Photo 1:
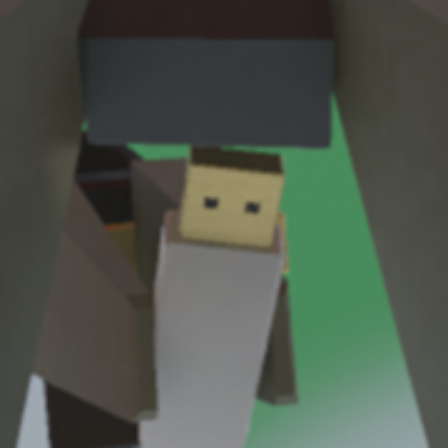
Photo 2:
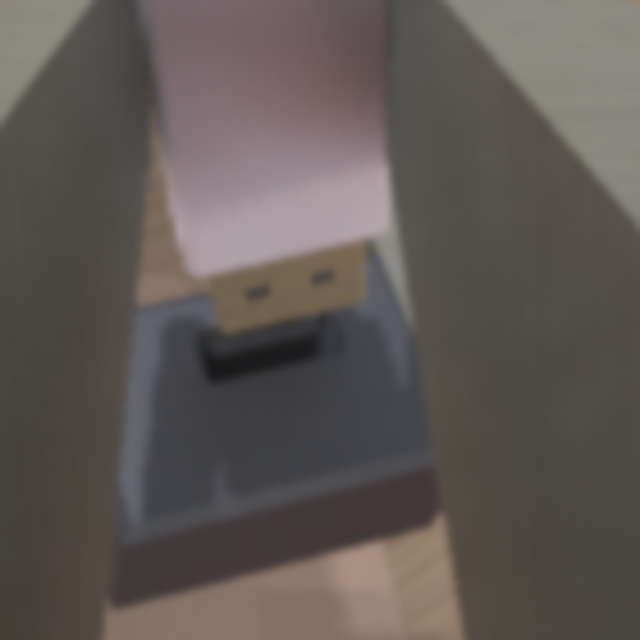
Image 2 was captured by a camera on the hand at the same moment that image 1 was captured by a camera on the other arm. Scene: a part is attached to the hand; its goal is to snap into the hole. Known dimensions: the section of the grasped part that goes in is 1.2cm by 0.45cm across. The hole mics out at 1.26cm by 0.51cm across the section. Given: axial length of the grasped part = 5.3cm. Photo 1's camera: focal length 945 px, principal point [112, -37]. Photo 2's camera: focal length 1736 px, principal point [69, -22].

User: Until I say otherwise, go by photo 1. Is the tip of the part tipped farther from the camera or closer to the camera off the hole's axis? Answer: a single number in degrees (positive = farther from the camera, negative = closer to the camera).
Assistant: 2

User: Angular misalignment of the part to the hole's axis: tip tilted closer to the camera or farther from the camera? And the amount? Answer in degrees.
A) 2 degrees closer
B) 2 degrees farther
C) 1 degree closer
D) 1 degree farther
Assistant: B

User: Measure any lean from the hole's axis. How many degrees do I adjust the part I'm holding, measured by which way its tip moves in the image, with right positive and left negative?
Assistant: -10°

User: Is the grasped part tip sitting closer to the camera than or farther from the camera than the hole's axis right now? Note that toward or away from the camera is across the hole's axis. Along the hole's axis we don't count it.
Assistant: Closer

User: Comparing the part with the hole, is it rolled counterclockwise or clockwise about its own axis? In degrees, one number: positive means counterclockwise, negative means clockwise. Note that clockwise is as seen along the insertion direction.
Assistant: -5

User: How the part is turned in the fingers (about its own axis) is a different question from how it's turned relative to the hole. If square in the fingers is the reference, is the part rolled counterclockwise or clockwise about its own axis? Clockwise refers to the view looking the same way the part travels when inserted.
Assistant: Counterclockwise

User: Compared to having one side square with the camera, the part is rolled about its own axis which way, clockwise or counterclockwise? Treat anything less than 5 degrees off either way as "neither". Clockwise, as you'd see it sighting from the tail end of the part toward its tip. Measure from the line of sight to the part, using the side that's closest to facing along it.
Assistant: Clockwise

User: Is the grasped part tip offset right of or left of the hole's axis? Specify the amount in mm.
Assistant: Right, 1.1 mm

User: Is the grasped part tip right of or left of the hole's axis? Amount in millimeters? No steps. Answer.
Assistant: Right, 1.1 mm

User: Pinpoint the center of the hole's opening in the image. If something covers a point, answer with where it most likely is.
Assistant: [227, 120]

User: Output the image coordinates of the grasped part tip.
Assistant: [237, 158]

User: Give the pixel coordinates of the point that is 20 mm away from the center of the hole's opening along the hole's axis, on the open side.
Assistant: [232, 240]

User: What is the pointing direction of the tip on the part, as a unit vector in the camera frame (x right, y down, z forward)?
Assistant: [0.08, -0.90, -0.43]

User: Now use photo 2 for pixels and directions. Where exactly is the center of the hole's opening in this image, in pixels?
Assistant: [270, 340]

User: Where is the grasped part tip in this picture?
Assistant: [285, 296]

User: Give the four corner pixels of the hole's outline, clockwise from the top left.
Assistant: [189, 330], [329, 298], [351, 350], [208, 385]

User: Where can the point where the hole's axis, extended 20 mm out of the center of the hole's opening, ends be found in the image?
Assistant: [303, 215]

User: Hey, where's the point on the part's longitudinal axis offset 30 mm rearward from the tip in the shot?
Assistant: [266, 82]

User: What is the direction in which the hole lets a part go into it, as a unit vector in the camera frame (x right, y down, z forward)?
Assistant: [-0.03, 0.63, 0.77]

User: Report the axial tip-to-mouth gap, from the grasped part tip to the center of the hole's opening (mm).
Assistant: 5.0 mm

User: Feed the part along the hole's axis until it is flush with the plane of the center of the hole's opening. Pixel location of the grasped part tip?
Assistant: [278, 324]

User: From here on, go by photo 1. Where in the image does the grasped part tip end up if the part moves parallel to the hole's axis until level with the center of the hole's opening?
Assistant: [236, 127]

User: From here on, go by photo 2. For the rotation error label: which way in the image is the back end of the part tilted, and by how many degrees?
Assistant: Left, 10°

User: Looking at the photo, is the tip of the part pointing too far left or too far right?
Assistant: It's pointing too far right.
